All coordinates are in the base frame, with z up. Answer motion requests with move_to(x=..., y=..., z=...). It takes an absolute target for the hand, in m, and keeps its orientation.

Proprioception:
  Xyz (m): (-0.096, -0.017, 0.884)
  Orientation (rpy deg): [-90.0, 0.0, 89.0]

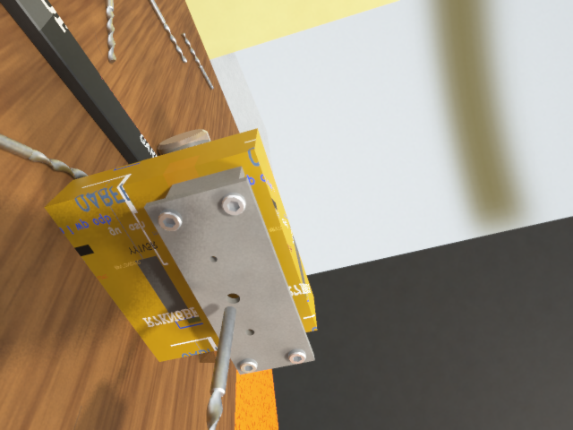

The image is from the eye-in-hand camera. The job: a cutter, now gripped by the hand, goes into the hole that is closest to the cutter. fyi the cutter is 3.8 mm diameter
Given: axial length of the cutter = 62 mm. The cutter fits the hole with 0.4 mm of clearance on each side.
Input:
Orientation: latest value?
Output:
[-90.0, 0.0, 89.0]

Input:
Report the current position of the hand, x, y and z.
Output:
(-0.096, -0.017, 0.884)

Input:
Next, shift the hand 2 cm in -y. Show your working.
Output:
Now at (-0.096, -0.017, 0.884)
Move by (0.000, -0.020, 0.000)
x: -0.096 + 0.000 = -0.096
y: -0.017 - 0.020 = -0.037
z: 0.884 + 0.000 = 0.884
=> move_to(x=-0.096, y=-0.037, z=0.884)
